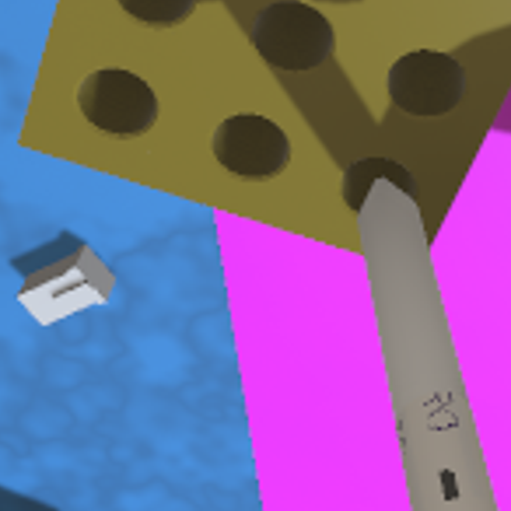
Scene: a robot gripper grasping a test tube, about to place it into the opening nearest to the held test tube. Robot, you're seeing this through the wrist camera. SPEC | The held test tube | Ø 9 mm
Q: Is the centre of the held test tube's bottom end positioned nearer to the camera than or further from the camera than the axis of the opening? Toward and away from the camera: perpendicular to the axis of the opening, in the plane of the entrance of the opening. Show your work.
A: Leading end at [380, 183], opening at [377, 190]
Gap along the axis ≈ 1.2 mm
Pushed straight in, it lands at [381, 178]
Its miss has a component of 12.0 px nearer to the camera
Scale that way ≈ 5.3 px/mm
Offset = 12.0 / 5.3 = 2.3 mm
Answer: nearer
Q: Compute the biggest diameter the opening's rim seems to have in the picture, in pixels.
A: 75 px
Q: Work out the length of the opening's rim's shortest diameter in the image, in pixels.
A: 60 px
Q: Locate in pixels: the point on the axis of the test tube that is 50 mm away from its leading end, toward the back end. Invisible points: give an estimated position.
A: [440, 448]
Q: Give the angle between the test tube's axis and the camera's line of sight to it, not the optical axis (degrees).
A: 38°
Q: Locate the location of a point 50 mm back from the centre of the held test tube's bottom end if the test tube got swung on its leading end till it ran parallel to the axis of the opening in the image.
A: [343, 452]
